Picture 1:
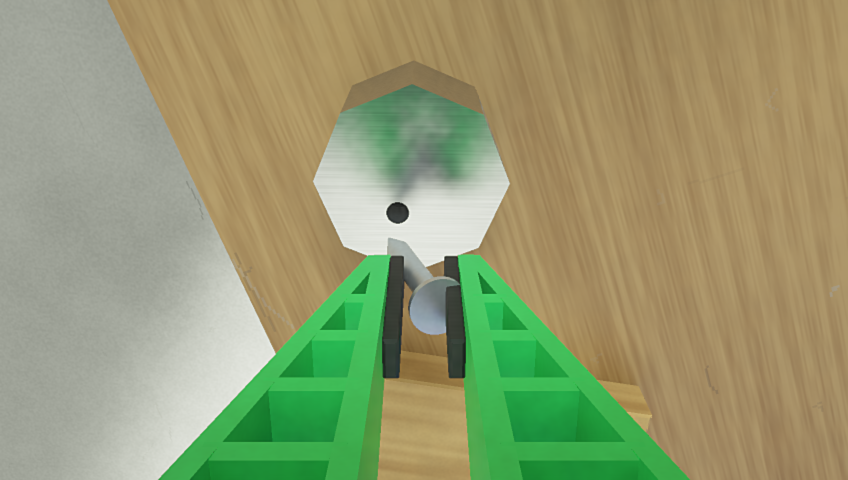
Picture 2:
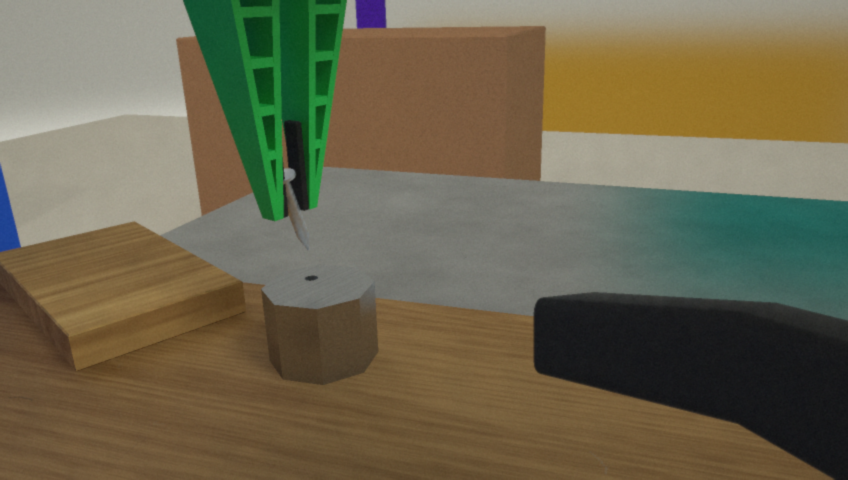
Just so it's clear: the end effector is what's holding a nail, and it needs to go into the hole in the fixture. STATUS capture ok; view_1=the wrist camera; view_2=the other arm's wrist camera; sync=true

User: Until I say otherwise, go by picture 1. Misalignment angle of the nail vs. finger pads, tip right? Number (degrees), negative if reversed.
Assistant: -17
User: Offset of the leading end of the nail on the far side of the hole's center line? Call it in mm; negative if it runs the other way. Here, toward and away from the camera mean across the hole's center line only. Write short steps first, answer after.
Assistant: Picture 1: tip at (389, 238), hole at (397, 213)
Picture 2: tip at (308, 249), hole at (311, 278)
Let g be the gap along the axis, d the offset away from picture 1's camera, and s the offset to the right in picture 1
s ≈ -1.1 mm
In picture 1 it looks 5.0 mm out along the axis: 0.34 g + 0.94 d + 0.01 s = 5.0
In picture 2 it looks 10.0 mm out along the axis: 0.92 g + 0.31 d - 0.22 s = 10.0
Solving: g = 10.0 mm, d = 1.7 mm
Answer: 1.7
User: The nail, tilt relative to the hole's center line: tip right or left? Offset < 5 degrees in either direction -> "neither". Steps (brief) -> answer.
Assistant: Tip at (389, 238)
20 mm back along its center line: (420, 281)
If it were straight, that would be at (384, 283)
The difference has a component of 35.8 px right
At about 6.02 px/mm, that's 35.8 / 6.02 = 5.9 mm
Its tail end leans asin(5.9 / 20) = 17° that way, so its tip points left
Answer: Left
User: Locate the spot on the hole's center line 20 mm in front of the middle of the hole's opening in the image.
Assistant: (394, 251)
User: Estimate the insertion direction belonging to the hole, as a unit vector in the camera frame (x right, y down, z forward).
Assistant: [0.00, -0.37, 0.93]
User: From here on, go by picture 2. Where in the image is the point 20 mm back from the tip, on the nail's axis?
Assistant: (290, 201)
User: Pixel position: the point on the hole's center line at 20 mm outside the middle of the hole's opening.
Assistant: (306, 224)
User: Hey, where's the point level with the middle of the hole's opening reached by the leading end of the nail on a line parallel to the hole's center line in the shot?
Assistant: (310, 275)
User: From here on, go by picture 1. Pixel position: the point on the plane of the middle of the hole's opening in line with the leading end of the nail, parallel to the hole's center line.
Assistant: (391, 220)
